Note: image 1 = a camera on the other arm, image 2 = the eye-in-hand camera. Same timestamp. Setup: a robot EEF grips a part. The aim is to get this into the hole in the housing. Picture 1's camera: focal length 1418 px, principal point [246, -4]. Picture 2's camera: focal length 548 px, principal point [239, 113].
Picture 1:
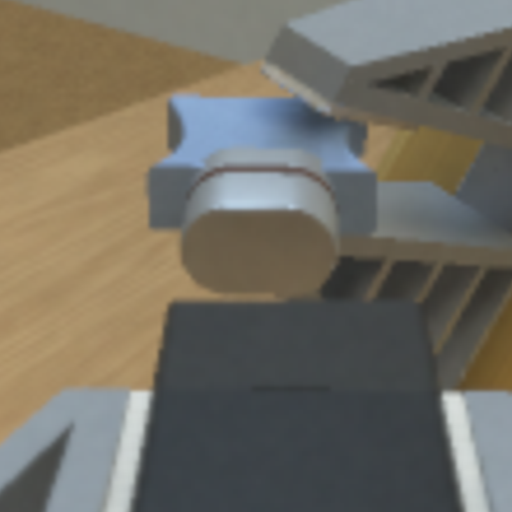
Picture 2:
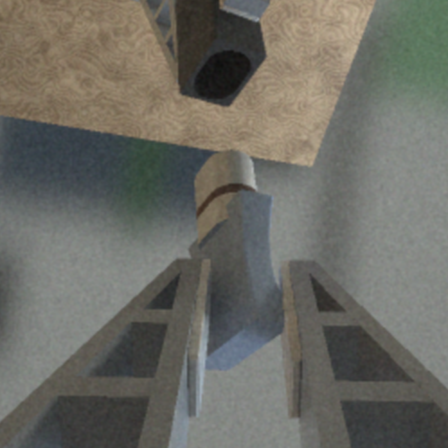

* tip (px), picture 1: [258, 252]
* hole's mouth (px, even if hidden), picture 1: [295, 381]
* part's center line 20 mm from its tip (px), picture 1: [263, 181]
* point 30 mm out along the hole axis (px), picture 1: [294, 237]
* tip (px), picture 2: [222, 170]
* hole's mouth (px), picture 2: [221, 76]
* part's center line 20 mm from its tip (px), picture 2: [231, 250]
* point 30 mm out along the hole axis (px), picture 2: [232, 172]
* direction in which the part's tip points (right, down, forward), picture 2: [-0.11, -0.75, 0.65]
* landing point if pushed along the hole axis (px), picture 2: [214, 85]
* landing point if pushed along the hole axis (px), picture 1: [251, 383]

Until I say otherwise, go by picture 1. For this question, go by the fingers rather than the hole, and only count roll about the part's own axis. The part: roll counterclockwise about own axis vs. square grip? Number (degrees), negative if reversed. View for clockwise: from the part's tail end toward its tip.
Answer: -27.7

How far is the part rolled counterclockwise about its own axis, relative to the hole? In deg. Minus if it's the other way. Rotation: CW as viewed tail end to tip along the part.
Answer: 0.7
